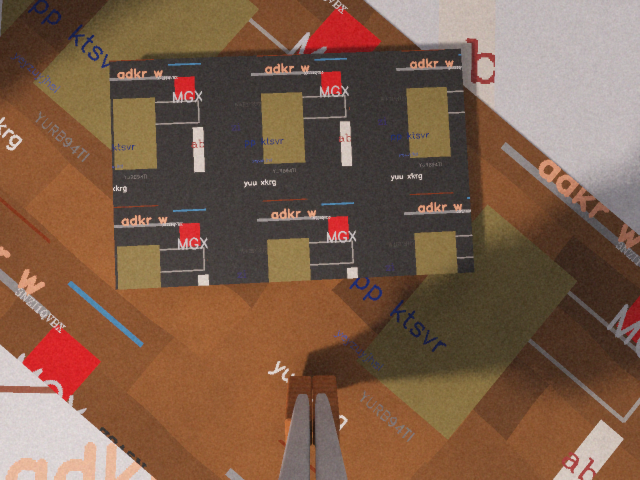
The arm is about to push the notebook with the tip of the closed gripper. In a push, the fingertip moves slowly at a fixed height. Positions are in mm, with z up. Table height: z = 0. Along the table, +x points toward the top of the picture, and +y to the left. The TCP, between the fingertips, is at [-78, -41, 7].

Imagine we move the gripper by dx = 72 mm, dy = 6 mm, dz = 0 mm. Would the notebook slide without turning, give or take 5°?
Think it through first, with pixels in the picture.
The push goes from [312, 388] to [297, 206].
In the picture, it goes mostly up.
The center of mass is at [292, 169].
The push's line passes through the center of mass.
Pushing up, through the center of mass, slides it with almost no turn.
Answer: Yes
